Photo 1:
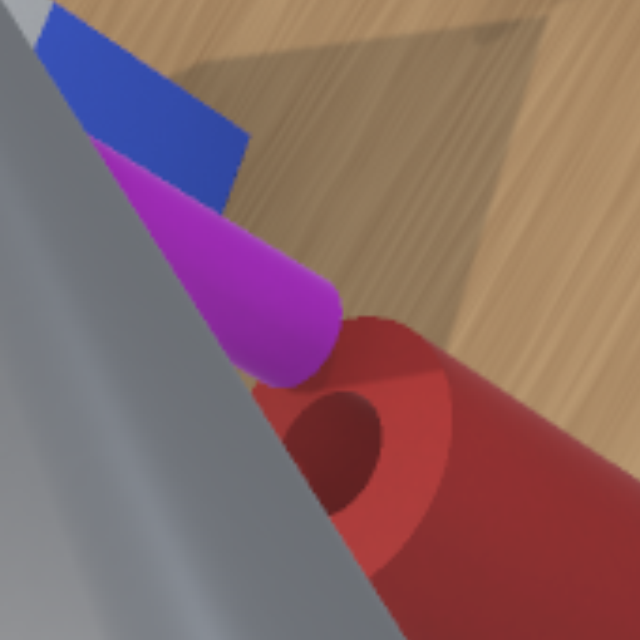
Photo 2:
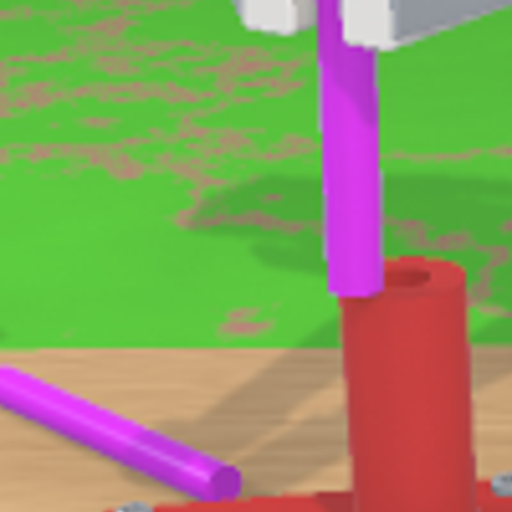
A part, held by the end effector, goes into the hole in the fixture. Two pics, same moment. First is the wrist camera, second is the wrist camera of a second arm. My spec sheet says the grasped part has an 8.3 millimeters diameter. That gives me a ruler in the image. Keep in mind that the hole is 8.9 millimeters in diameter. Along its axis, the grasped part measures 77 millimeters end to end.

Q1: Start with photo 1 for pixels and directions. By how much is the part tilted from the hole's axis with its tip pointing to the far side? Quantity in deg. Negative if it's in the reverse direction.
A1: -1
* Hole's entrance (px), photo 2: (402, 277)
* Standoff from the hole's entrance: 1.1 mm
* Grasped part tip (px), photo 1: (296, 332)
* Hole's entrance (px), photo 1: (327, 454)
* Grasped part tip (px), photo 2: (355, 287)
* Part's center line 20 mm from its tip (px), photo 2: (351, 160)
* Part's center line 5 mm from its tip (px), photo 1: (241, 299)
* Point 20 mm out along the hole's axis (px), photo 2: (395, 153)
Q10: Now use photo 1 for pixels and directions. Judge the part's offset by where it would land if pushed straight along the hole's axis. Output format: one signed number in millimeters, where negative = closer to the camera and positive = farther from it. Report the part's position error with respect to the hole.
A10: 7.5
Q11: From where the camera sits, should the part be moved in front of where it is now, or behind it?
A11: in front
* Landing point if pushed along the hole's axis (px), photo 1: (308, 339)
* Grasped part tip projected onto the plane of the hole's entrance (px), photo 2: (356, 294)
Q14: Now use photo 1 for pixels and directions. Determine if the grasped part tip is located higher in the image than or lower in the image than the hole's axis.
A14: Higher
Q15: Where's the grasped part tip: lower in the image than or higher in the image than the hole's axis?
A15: Higher
